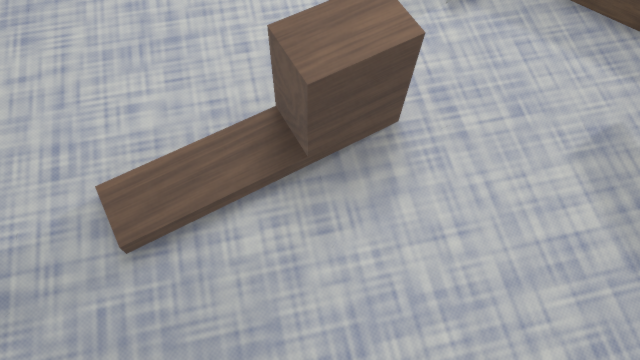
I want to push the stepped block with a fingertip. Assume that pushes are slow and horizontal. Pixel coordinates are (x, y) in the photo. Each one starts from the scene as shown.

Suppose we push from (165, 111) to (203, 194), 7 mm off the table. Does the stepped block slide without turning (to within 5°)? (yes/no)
no

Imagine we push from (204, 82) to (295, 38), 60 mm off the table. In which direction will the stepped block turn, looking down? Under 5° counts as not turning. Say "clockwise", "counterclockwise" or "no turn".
clockwise

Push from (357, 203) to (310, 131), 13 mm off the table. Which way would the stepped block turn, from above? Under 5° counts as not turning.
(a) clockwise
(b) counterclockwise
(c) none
a

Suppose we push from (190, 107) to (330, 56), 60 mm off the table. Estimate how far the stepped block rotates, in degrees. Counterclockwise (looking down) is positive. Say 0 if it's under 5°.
0

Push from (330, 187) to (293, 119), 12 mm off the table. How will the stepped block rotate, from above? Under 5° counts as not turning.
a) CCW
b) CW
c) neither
b
